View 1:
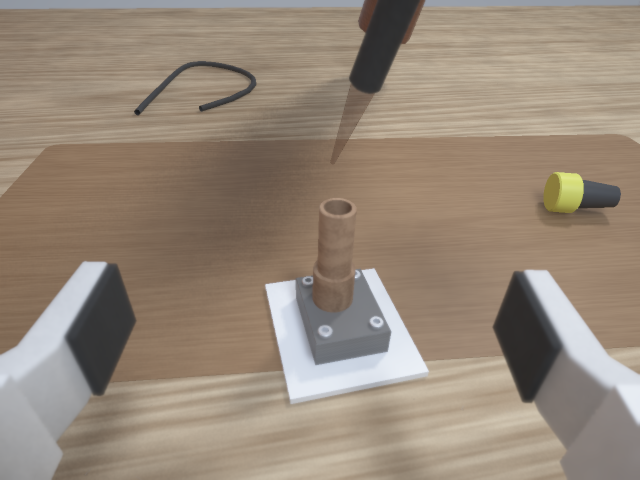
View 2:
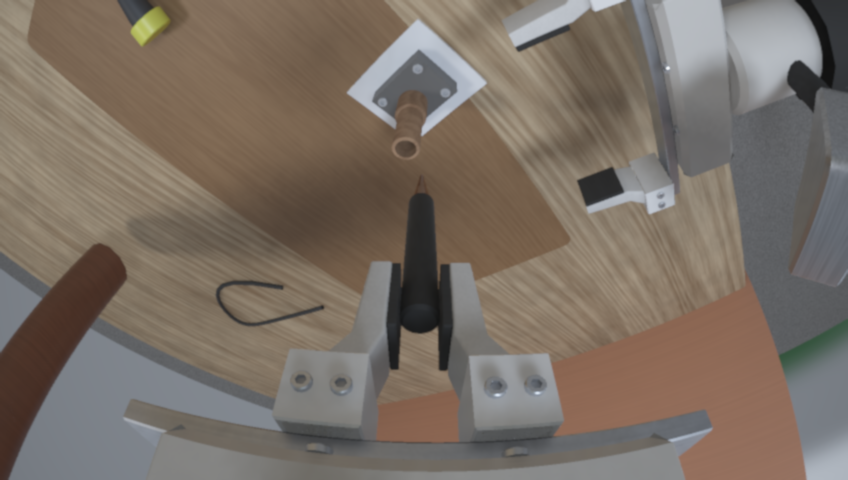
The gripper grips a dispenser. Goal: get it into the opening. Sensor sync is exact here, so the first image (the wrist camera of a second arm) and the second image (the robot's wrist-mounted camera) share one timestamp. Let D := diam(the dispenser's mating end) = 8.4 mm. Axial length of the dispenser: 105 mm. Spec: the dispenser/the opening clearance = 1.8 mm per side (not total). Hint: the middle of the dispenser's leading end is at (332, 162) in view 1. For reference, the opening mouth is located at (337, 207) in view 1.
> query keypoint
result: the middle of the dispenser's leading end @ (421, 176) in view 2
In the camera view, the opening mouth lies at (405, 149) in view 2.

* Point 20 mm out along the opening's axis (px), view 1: (340, 164)
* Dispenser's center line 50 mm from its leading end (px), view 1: (385, 32)
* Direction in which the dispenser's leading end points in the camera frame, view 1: [-0.28, 0.61, 0.74]
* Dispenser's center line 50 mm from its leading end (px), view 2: (421, 222)
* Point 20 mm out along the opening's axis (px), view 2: (402, 171)
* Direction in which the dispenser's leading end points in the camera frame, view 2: [0.00, -0.51, 0.86]
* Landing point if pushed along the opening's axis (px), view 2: (424, 146)
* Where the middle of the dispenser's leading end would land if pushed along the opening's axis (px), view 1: (329, 220)
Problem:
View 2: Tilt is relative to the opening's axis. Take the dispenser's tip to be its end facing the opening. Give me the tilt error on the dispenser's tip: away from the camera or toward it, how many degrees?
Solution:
Away from the camera, 20°
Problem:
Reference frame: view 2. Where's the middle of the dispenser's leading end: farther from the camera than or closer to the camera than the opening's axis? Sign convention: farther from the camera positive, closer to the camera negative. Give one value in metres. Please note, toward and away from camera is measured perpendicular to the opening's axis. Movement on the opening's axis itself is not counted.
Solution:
-0.0034
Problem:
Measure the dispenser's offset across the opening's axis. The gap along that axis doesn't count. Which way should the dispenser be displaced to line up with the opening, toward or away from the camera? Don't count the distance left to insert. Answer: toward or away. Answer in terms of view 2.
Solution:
away
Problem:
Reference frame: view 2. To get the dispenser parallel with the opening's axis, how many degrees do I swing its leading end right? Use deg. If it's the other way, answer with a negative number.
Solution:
1
